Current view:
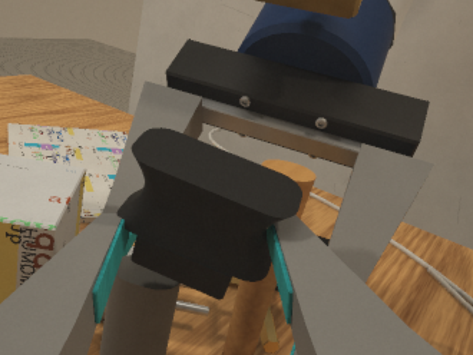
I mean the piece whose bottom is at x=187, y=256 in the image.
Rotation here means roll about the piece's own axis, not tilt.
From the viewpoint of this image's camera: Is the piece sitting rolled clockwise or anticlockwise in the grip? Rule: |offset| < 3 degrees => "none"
clockwise
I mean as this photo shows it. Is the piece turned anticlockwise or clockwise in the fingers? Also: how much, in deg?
17.1 degrees clockwise
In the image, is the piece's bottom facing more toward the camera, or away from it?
away
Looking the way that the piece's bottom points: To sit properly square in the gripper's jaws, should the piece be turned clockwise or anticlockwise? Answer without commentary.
anticlockwise
